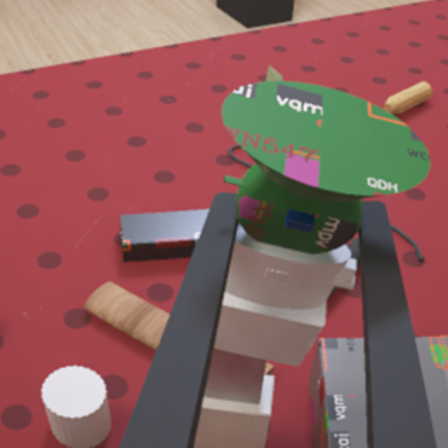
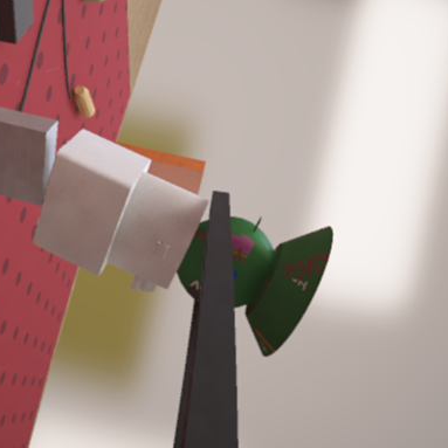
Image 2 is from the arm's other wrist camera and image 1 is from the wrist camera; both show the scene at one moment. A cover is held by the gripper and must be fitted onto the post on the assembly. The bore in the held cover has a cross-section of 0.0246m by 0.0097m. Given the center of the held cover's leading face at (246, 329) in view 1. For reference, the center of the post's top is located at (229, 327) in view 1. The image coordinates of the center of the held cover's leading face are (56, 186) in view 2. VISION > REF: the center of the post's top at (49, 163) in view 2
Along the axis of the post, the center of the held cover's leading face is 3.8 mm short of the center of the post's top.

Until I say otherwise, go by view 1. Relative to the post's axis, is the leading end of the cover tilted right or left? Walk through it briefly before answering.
Leading end at (246, 329)
50 mm back along its center line: (296, 213)
If it were straight, that would be at (261, 192)
The difference has a component of 36.1 px right
At about 4.34 px/mm, that's 36.1 / 4.34 = 8.3 mm
Its tail end leans asin(8.3 / 50) = 10° that way, so its leading end points left
So: left

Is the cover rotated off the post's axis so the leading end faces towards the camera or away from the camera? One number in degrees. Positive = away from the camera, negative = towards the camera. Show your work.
Leading end at (246, 329)
50 mm back along its center line: (296, 213)
If it were straight, that would be at (261, 192)
The difference has a component of 15.3 px towards the camera
At about 2.66 px/mm, that's 15.3 / 2.66 = 5.8 mm
Its tail end leans asin(5.8 / 50) = 7° that way, so its leading end points away from the camera
So: 7

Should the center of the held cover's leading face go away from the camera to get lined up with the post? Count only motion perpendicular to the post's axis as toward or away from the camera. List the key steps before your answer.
View 1: leading end at (246, 329), post at (229, 327)
View 2: leading end at (56, 186), post at (49, 163)
Let g be the gap along the axis, d the offset away from view 1's camera, and s the offset to the right in view 1
s ≈ 4.9 mm
In view 1 it looks -0.2 mm out along the axis: 0.64 g + 0.76 d - 0.02 s = -0.2
In view 2 it looks 3.6 mm out along the axis: 0.96 g + 0.23 d + 0.15 s = 3.6
Solving: g = 3.8 mm, d = -3.3 mm
So: yes
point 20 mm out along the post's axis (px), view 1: (233, 280)
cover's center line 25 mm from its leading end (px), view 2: (135, 224)
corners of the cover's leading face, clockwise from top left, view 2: (56, 151), (83, 127), (57, 215), (31, 244)
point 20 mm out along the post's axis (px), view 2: (115, 179)
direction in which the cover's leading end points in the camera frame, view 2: [-0.91, -0.40, 0.11]
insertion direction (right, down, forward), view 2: [-0.98, -0.21, 0.07]
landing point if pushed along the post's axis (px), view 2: (44, 183)
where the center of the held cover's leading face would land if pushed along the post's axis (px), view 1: (245, 337)

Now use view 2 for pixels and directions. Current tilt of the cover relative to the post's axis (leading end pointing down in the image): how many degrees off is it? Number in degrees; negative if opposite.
-12
